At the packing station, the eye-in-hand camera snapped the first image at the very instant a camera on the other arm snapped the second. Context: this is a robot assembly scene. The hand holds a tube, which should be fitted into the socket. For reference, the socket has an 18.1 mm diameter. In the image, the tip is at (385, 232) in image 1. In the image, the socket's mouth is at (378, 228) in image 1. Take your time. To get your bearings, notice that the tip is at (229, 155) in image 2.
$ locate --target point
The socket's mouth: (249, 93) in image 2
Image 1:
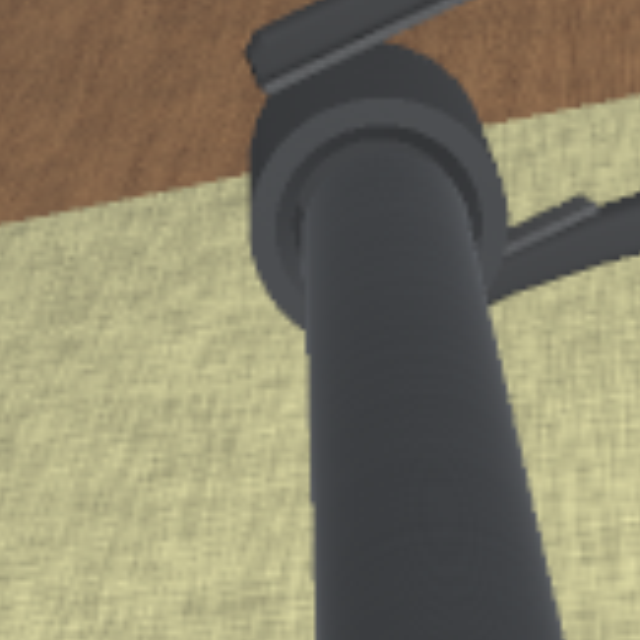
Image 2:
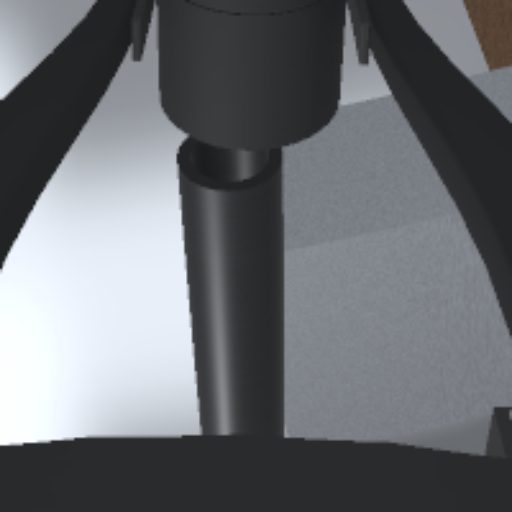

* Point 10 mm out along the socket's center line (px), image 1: (383, 257)
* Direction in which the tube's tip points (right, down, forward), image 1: [0.01, -0.53, 0.85]
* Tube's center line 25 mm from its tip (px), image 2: (234, 260)
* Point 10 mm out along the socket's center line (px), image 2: (248, 142)
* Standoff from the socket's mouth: 0.0118 m
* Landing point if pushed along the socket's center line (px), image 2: (230, 97)
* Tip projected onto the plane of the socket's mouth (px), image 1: (379, 199)
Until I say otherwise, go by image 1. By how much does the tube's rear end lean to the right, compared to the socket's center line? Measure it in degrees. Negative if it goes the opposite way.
-1
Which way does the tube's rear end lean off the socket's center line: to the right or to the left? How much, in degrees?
Left, 1°
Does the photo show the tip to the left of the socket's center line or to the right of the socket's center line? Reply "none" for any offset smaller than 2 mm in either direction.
none
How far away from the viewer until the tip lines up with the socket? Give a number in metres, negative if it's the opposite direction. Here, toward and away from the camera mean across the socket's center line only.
0.0031
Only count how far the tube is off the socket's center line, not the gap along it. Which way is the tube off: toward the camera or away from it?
Toward the camera, 3.1 mm.
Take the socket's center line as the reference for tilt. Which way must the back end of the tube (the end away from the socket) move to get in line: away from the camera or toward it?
Toward it
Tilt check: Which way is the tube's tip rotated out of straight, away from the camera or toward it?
The tip is rotated 2° toward the camera.
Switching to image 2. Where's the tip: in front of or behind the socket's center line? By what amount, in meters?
In front, 0.0012 m
